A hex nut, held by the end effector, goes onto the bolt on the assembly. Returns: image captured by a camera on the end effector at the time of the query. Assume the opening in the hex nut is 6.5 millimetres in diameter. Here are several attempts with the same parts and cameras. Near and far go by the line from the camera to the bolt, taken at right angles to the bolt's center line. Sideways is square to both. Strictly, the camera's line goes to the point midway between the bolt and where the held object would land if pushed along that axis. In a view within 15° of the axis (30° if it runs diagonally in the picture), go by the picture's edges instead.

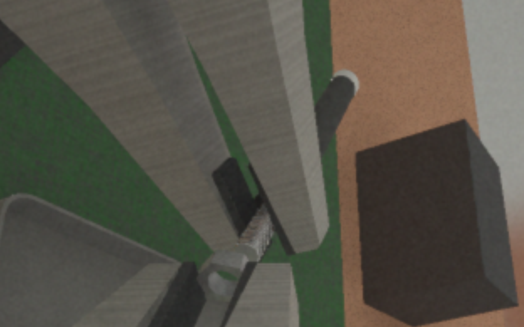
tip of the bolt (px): [246, 254]
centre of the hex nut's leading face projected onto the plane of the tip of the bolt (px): [239, 252]

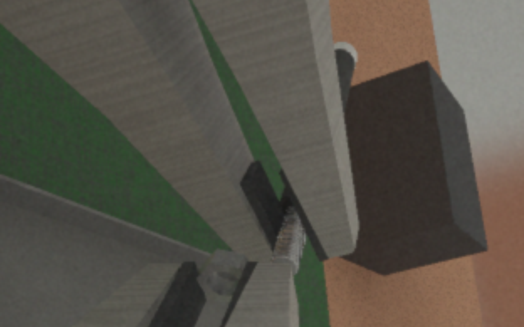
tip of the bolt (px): [283, 267]
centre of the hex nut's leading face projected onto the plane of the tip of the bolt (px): [230, 268]

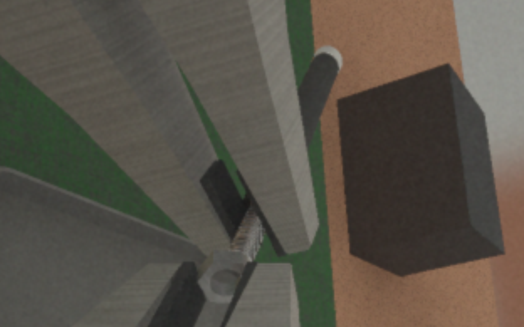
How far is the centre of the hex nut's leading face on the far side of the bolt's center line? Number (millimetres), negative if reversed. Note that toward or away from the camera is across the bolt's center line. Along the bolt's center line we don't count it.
-2.5
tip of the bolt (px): [238, 261]
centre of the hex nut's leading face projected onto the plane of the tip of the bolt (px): [234, 250]

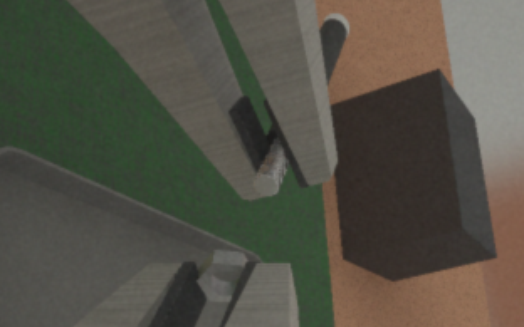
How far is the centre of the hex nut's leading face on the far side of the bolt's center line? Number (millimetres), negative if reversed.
6.5
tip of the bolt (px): [265, 186]
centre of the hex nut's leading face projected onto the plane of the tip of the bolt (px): [255, 206]

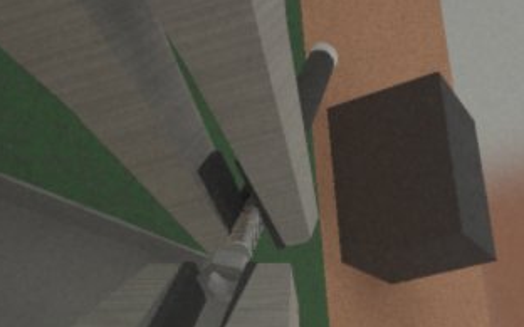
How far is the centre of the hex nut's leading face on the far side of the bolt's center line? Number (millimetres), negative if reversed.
0.0
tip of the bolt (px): [237, 252]
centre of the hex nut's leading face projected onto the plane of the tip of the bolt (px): [237, 252]

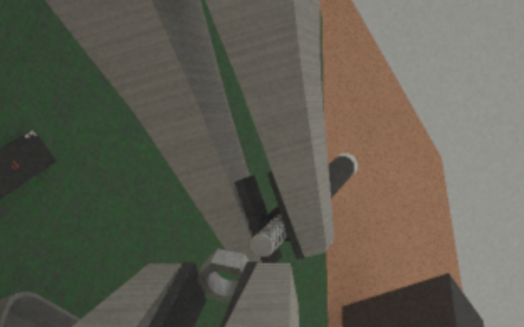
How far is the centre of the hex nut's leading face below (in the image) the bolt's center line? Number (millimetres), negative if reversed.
-1.5
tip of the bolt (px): [261, 245]
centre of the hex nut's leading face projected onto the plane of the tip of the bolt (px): [261, 239]

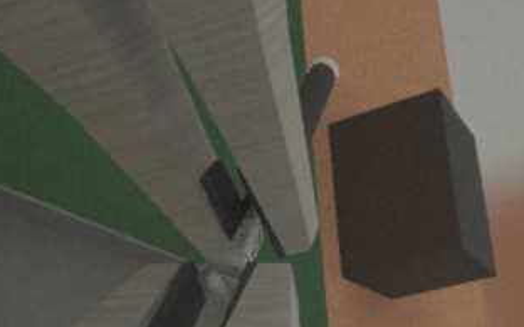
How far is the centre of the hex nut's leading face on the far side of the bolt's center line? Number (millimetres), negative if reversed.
-1.3
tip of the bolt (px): [238, 260]
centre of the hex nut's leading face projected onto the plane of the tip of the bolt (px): [237, 255]

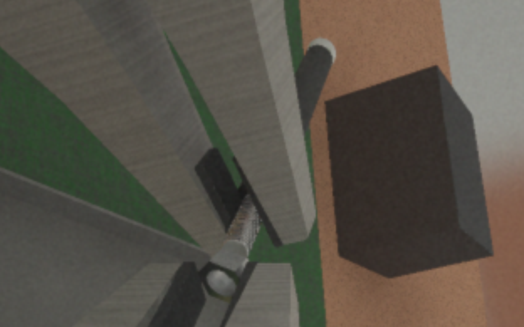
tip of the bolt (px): [234, 251]
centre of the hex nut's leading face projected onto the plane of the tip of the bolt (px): [241, 253]
